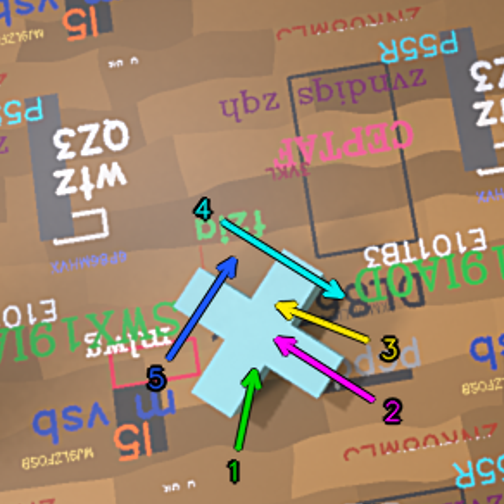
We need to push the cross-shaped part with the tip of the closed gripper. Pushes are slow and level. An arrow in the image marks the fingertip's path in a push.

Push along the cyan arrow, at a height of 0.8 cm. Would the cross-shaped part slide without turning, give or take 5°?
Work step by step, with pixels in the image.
The push goes from (223, 222) to (340, 295).
In the image, it goes mostly right.
The center of mass is at (262, 332).
The push's line passes above the center of mass.
Pushing right, above the center of mass, turns it clockwise.
Answer: No.
